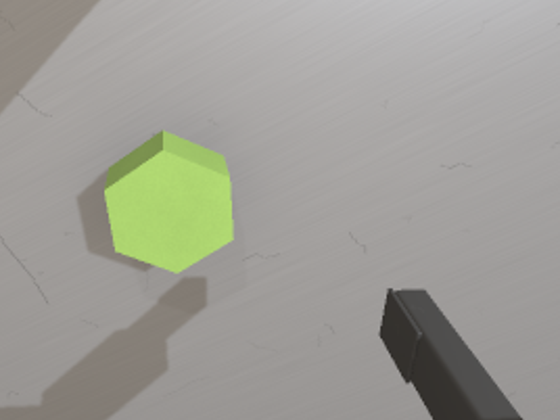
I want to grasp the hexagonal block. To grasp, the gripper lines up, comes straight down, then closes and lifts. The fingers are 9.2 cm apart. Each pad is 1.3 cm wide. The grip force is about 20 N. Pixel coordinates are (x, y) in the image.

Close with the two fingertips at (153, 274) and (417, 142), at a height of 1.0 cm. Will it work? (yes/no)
no
